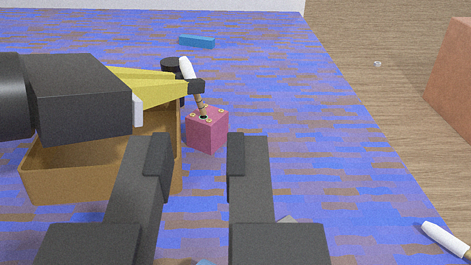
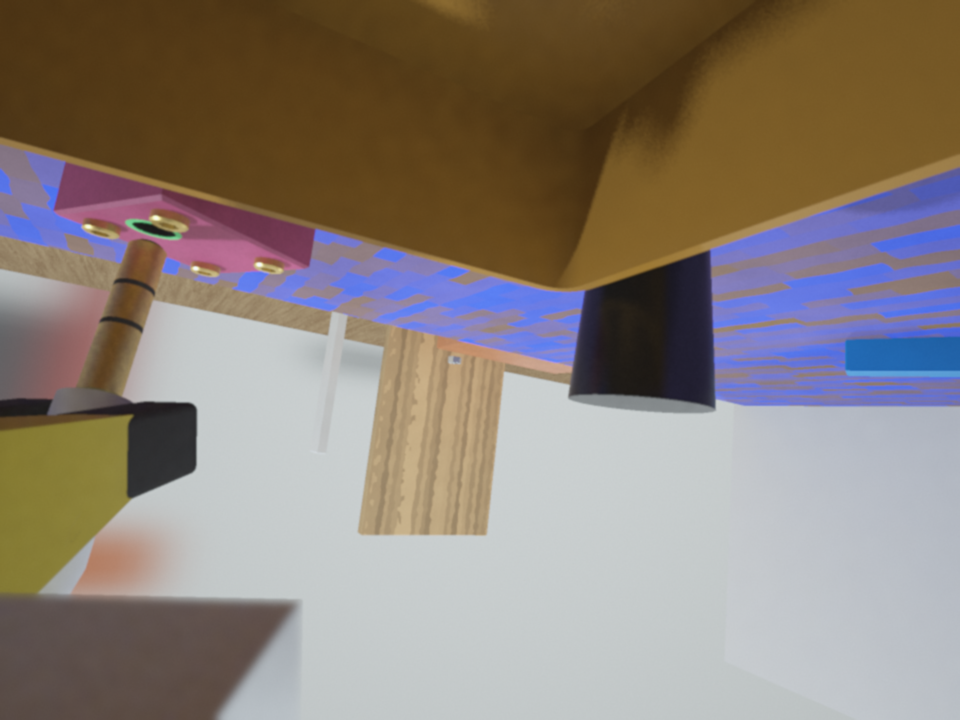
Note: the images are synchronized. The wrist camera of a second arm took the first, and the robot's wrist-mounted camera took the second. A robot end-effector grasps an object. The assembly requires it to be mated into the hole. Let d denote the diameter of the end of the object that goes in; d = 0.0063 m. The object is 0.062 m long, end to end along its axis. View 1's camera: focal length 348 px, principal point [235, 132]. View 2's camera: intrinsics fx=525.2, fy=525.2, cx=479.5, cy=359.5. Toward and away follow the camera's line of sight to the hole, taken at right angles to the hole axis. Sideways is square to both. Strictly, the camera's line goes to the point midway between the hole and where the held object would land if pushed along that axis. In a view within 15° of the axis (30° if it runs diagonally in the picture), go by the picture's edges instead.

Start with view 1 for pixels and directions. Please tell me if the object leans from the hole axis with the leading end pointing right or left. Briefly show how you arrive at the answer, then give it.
Leading end at [204, 114]
50 mm back along its center line: [187, 70]
If it were straight, that would be at [202, 66]
The difference has a component of 15.4 px left
At about 1.13 px/mm, that's 15.4 / 1.13 = 13.6 mm
Its tail end leans asin(13.6 / 50) = 16° that way, so its leading end points right
=> Right

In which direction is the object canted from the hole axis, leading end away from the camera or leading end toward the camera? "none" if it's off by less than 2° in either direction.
Away
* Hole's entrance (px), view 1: [203, 116]
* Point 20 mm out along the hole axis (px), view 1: [202, 99]
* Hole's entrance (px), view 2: [154, 229]
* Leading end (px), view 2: [149, 246]
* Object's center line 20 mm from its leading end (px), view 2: [115, 343]
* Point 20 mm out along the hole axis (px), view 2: [131, 335]
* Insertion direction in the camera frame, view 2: [0.11, -0.98, 0.15]
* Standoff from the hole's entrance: 3.1 mm
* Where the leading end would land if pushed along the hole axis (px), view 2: [152, 230]
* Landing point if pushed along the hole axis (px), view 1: [204, 117]

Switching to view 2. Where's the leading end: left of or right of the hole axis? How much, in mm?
0.2 mm left
